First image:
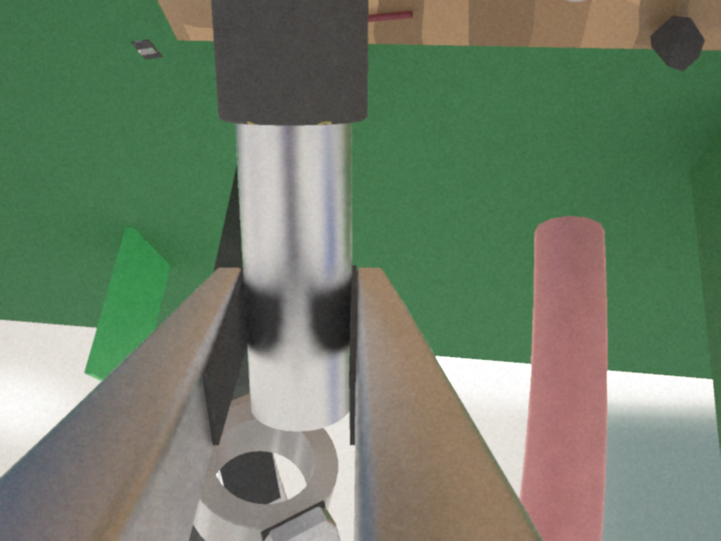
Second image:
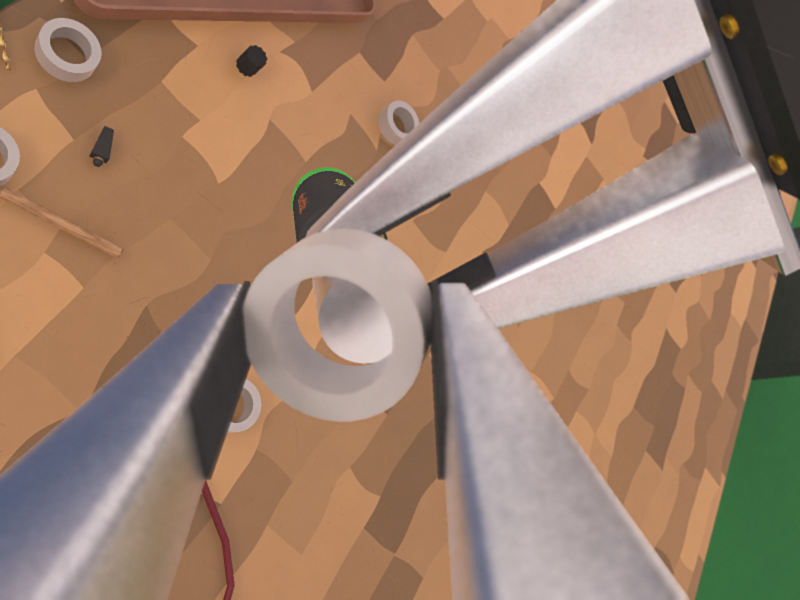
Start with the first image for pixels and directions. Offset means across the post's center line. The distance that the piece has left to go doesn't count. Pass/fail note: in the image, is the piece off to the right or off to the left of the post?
Off to the left

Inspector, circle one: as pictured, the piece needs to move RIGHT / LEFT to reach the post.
Right

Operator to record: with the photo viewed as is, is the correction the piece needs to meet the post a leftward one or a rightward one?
Rightward

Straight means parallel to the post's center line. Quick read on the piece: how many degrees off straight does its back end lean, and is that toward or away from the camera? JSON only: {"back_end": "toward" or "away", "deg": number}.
{"back_end": "away", "deg": 20}

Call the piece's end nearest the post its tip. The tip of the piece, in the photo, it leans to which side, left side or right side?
right

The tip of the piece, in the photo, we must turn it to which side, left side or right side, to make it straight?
left

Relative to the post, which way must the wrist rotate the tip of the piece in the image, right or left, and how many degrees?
Left, 8 degrees

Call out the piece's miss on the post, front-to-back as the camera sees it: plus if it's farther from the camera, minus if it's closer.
+2.5 mm

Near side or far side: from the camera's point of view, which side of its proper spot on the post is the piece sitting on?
Far side
